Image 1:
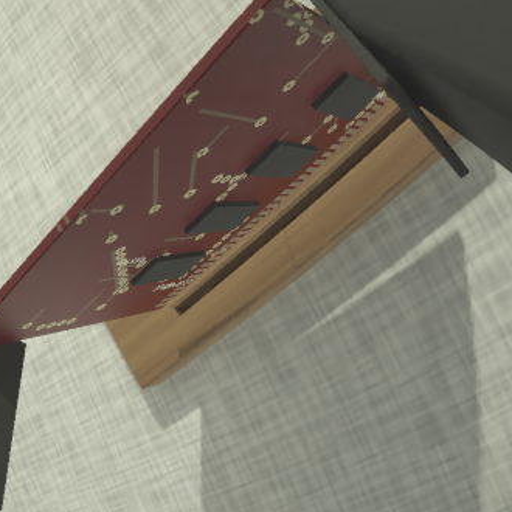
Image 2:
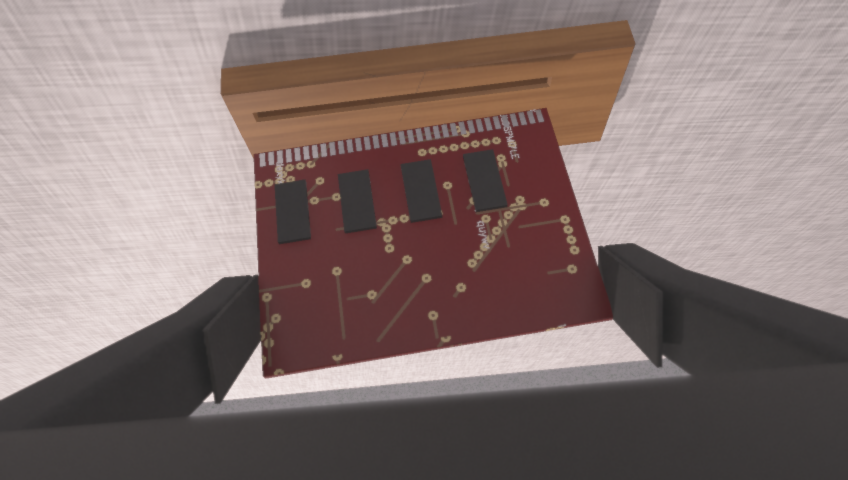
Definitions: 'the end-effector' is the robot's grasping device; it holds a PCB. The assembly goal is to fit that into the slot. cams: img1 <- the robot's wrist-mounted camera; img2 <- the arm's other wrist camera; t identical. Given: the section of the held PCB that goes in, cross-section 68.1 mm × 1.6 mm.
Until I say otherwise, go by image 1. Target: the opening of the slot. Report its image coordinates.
(291, 214)
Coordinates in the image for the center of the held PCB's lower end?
(274, 202)
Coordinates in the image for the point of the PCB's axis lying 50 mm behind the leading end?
(90, 207)
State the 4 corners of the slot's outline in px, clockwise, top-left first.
(174, 306), (416, 93), (424, 102), (179, 315)
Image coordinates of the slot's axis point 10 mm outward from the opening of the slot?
(269, 212)
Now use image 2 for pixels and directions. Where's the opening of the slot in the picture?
(403, 99)
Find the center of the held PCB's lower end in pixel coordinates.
(401, 132)
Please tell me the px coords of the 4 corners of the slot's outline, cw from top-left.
(259, 114), (545, 79), (544, 85), (261, 119)
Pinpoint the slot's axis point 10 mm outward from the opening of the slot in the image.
(407, 134)
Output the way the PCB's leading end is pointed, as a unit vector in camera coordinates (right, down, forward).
[-0.16, -0.87, 0.47]
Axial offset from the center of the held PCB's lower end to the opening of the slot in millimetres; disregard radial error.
8 mm
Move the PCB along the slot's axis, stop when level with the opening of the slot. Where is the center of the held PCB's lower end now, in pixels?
(397, 104)
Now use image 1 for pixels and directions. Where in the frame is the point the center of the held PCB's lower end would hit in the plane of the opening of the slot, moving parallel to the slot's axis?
(292, 204)
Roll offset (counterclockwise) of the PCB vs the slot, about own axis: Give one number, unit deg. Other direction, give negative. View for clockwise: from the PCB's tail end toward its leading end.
0.0
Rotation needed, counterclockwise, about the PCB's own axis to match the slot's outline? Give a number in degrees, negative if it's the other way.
0.0
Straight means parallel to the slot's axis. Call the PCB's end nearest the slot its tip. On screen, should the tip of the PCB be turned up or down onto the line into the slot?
down
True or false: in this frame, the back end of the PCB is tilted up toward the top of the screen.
False
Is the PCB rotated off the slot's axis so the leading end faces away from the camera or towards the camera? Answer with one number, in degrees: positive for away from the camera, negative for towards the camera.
-0.7
